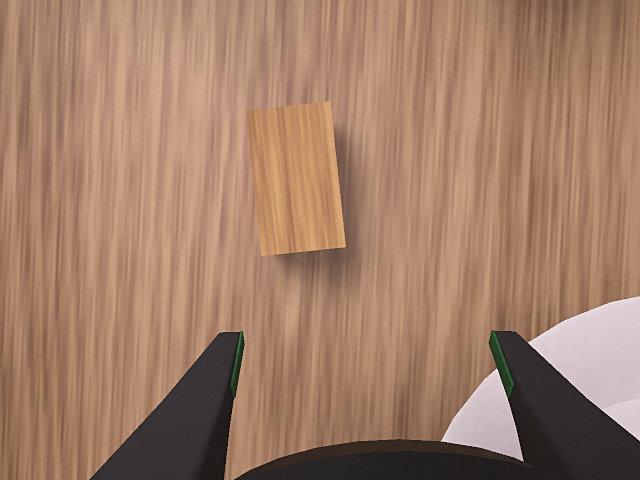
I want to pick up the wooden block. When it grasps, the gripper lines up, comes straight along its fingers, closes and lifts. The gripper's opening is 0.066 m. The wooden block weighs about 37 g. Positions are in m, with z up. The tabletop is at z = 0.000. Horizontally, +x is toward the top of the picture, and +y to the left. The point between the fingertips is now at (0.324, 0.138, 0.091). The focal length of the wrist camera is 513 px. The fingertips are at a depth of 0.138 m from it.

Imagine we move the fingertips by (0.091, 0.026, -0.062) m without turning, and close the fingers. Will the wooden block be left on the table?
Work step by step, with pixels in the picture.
Open fingertips: (204, 73) and (374, 71)
Their height above the table: 0.028 m
Way in: clear.
Between the pads: nothing. They close 0.005 m to the side of it.
Answer: Yes.
